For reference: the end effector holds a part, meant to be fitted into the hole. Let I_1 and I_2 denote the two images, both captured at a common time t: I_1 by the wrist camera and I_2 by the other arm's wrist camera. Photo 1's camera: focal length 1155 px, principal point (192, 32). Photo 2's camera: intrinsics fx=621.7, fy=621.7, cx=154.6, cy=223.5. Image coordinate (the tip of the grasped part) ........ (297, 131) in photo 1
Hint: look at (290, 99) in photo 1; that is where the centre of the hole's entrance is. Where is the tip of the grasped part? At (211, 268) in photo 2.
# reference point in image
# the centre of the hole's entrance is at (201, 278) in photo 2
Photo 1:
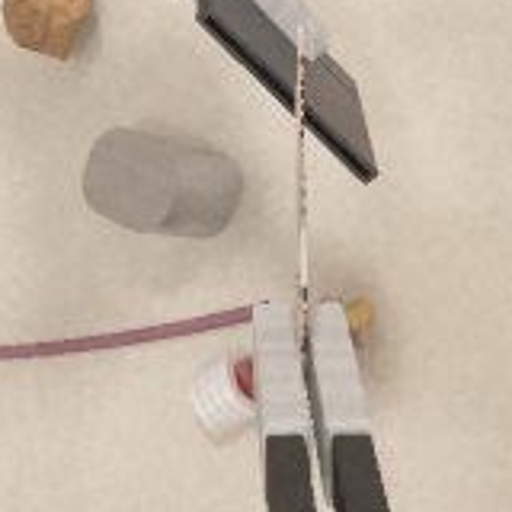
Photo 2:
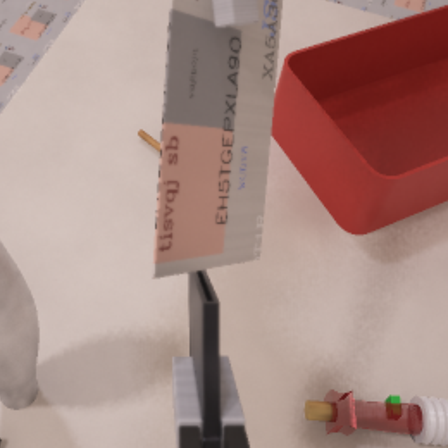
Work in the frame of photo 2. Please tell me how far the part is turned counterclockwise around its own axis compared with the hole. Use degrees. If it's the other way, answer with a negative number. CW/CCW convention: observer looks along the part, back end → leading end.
-42
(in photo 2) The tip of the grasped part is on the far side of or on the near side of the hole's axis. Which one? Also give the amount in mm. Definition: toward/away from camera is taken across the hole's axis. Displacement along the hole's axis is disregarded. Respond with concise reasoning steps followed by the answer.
Photo 2: leading end at (211, 268), hole at (201, 278)
Photo 1: leading end at (297, 131), hole at (290, 99)
Let g be the gap along the axis, d the offset away from photo 2's camera, and s the offset to the right in photo 2
s ≈ 3.0 mm
In photo 2 it looks 3.1 mm out along the axis: 0.98 g + 0.22 d = 3.1
In photo 1 it looks 7.3 mm out along the axis: 0.47 g + 0.77 d + 0.44 s = 7.3
Solving: g = 1.6 mm, d = 6.8 mm
So: Far side, 6.8 mm
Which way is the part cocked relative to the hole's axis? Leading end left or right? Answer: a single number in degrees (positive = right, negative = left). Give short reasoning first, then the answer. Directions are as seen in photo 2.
Leading end at (211, 268)
50 mm back along its center line: (224, 103)
If it were straight, that would be at (210, 103)
The difference has a component of 13.9 px right
At about 3.38 px/mm, that's 13.9 / 3.38 = 4.1 mm
Its back end leans asin(4.1 / 50) = 5° that way, so its leading end points left
So: -5
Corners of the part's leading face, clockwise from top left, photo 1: (297, 30), (302, 30), (297, 223), (294, 223)
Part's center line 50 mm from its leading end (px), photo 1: (299, 273)
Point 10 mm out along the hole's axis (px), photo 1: (293, 120)
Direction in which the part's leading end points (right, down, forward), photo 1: [0.08, -0.46, 0.89]
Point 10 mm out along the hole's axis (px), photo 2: (201, 245)
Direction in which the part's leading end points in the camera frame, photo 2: [-0.06, 0.99, 0.13]
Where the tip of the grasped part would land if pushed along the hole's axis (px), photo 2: (211, 273)
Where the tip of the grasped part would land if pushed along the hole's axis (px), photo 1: (297, 127)
